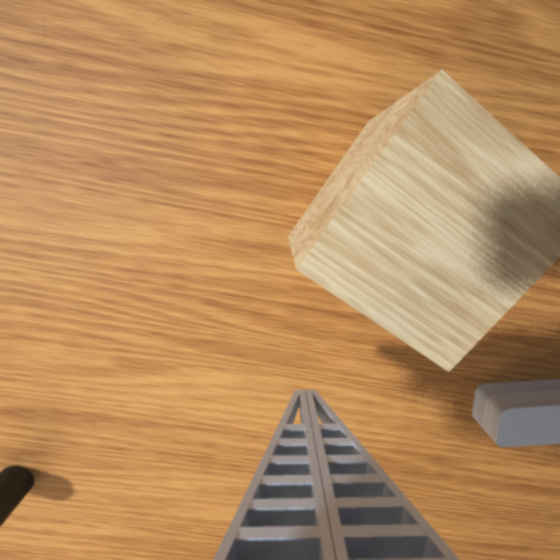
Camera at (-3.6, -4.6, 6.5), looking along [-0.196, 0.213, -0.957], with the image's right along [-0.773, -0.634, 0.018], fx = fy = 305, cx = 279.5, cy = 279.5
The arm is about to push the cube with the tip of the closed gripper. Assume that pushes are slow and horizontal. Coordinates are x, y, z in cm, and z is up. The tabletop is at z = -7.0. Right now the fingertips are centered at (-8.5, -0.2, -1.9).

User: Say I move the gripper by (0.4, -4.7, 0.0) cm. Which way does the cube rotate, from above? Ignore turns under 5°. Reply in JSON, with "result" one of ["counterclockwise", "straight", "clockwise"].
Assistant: {"result": "straight"}

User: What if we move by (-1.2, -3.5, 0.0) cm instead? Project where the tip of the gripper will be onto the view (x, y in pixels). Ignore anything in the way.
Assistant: (408, 342)
